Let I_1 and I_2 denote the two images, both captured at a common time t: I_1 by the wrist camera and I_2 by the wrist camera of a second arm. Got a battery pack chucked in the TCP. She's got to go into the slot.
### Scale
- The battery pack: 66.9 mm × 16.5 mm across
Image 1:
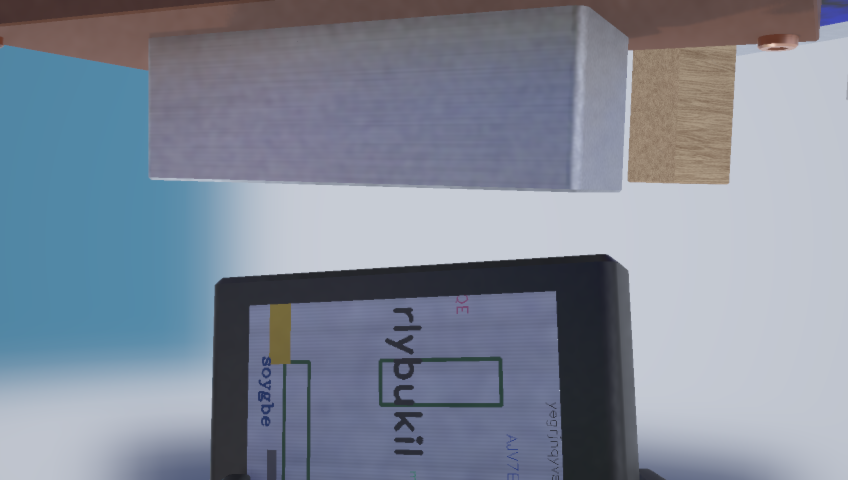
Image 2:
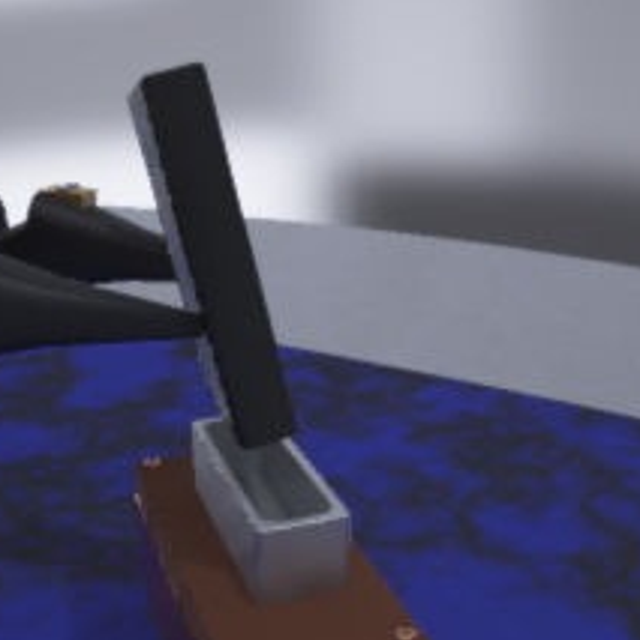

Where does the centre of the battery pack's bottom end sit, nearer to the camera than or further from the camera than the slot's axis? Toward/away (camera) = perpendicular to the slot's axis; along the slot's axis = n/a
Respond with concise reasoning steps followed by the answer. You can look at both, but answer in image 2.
Image 2: leading end at (249, 411), slot at (262, 463)
Image 1: leading end at (411, 271), slot at (374, 185)
Let g be the gap along the axis, d the offset away from image 2's camera, and s the offset to the right in image 2
s ≈ -3.2 mm
In image 2 it looks 15.5 mm out along the axis: 0.9 g + 0.44 d = 15.5
In image 1 it looks 6.4 mm across the axis (right is positive): 0.97 d + 0.26 s = 6.4
Solving: g = 13.6 mm, d = 7.5 mm
Final answer: further
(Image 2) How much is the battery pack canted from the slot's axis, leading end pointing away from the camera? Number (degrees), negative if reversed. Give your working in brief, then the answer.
If it were straight, the battery pack would be seen about 67° from end-on
It's seen about 73° from end-on
Its back end leans 73 - 67 = 6° further from the camera, so its leading end points nearer to the camera
Final answer: -6
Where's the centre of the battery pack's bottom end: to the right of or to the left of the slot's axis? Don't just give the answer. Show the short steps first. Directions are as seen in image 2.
Leading end at (249, 411), slot at (262, 463)
Gap along the axis ≈ 13.6 mm
Pushed straight in, it lands at (251, 452)
Its miss has a component of 10.6 px to the left
Scale that way ≈ 3.35 px/mm
Offset = 10.6 / 3.35 = 3.2 mm
Final answer: left
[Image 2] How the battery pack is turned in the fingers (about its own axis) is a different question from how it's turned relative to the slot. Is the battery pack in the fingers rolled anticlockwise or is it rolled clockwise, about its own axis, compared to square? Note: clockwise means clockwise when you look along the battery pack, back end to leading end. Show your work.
Across its leading end, its midline runs from (226, 418) to (272, 404)
Square in the fingers, that would run from (226, 415) to (272, 407)
So it's rolled about 21° anticlockwise
Final answer: anticlockwise
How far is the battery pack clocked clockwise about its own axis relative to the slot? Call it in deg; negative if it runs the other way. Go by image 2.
5
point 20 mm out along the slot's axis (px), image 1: (371, 305)
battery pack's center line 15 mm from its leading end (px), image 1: (413, 365)
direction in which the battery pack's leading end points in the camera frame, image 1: [-0.01, -0.99, 0.15]
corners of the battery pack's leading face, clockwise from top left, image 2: (211, 392), (252, 379), (296, 435), (245, 451)
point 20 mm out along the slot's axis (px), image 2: (259, 400)
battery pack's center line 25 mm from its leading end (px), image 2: (227, 331)
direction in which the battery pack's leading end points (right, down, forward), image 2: [0.23, 0.90, 0.37]
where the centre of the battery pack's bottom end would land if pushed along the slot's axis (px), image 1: (414, 187)
